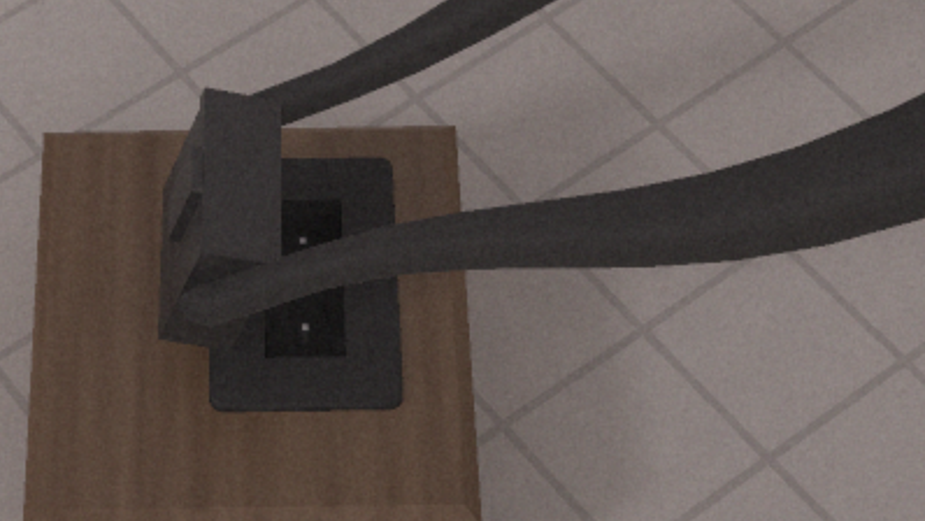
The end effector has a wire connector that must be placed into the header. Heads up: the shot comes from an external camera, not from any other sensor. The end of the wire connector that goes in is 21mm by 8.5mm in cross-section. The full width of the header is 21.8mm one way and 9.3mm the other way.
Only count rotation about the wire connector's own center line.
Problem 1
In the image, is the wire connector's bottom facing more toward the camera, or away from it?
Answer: away
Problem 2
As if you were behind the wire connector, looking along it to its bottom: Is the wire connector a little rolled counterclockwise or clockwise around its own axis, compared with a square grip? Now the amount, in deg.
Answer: 6° counterclockwise
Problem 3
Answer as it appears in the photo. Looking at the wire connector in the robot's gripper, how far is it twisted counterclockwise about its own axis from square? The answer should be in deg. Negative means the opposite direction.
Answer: 6
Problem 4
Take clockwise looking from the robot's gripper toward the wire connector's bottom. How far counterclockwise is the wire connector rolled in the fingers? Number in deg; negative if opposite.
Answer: 6
